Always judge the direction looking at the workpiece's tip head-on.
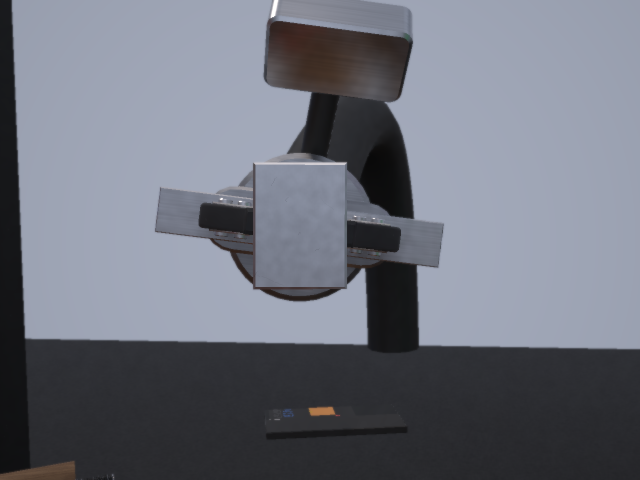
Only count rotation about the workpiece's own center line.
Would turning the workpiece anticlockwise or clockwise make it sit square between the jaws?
clockwise
